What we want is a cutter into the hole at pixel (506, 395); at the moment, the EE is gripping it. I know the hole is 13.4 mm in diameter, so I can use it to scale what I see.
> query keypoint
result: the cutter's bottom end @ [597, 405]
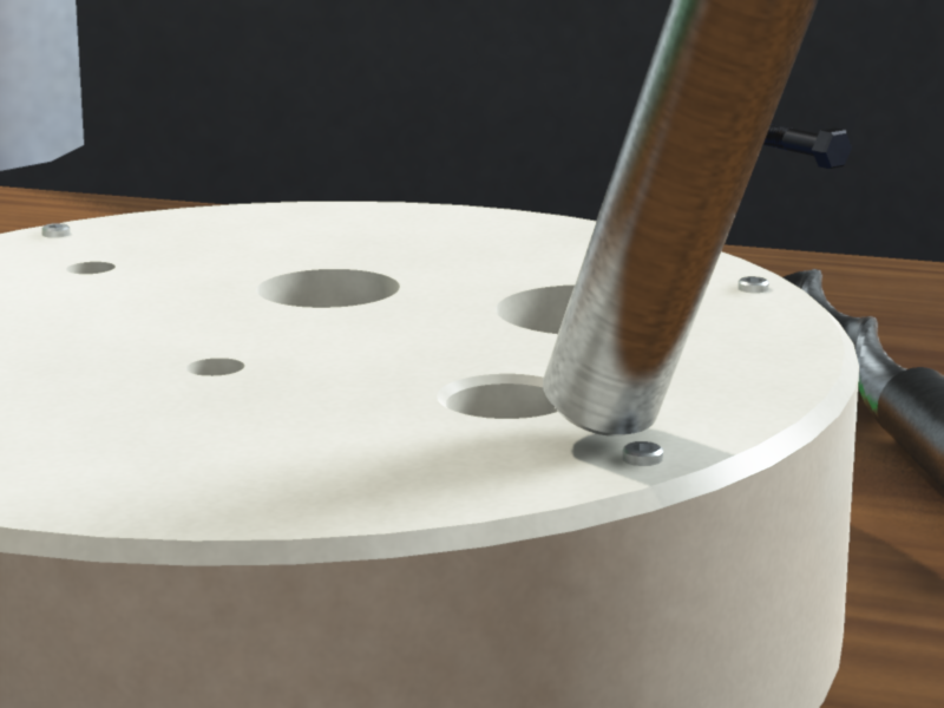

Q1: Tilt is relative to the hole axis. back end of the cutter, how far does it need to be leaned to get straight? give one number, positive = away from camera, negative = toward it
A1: +16.0°
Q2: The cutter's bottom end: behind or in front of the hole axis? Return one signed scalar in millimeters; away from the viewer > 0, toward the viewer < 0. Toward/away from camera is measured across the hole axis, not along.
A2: -12.6
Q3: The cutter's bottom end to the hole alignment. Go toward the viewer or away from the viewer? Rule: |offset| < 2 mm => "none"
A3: away
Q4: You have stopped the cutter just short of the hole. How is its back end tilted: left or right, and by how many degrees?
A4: Right, 15.4°
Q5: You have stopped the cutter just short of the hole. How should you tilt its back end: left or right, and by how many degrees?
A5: Left, 15.4°
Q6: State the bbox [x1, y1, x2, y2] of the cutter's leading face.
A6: [551, 376, 642, 436]
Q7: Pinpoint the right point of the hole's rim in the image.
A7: [568, 396]
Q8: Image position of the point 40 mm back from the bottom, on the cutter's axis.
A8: [723, 57]
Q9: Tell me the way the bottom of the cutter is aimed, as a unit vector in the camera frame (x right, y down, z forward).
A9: [-0.25, 0.80, 0.54]
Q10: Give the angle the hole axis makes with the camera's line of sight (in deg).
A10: 71.0 degrees
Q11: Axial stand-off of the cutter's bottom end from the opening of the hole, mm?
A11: 3.3 mm
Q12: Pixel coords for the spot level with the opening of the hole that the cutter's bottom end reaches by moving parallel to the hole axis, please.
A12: [596, 436]
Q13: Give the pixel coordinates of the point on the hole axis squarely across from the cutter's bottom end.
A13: [506, 366]
